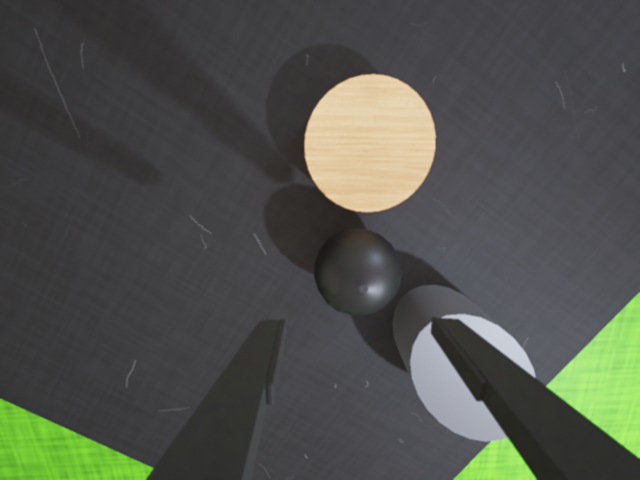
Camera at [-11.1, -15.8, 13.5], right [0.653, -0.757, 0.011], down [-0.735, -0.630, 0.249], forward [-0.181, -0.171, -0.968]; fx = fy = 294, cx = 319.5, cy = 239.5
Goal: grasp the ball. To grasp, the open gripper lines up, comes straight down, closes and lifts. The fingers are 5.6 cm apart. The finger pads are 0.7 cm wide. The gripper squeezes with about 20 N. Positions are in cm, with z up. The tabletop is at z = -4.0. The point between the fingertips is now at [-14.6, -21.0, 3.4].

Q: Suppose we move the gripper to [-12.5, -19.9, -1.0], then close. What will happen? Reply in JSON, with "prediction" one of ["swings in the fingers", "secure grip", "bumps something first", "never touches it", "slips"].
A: {"prediction": "slips"}

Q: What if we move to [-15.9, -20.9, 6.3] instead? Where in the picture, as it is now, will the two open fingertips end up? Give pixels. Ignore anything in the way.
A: [247, 406] and [434, 404]

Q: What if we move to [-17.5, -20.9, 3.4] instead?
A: [240, 373] and [379, 371]

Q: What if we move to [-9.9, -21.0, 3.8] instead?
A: [372, 239] and [535, 237]
